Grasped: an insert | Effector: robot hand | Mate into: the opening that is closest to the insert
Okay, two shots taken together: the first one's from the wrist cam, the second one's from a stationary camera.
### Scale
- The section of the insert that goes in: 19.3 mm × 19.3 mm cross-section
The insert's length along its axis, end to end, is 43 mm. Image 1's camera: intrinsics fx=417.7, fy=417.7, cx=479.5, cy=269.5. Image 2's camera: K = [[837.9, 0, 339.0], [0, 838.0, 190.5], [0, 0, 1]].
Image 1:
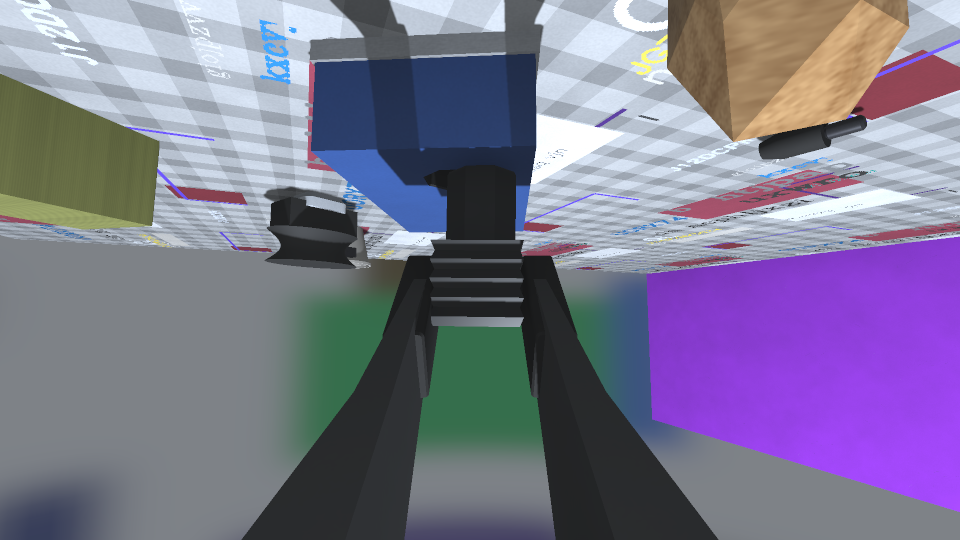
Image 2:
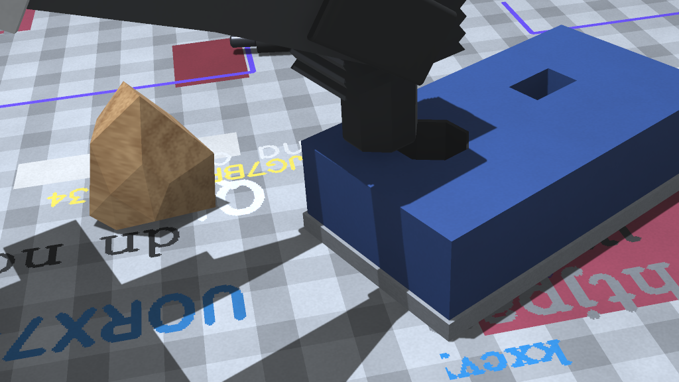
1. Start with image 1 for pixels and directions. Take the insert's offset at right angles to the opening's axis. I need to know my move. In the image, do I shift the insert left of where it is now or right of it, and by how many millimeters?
Left of it, 7 mm
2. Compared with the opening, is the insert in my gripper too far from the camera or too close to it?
It's too close to the camera.
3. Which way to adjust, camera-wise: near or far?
Far.
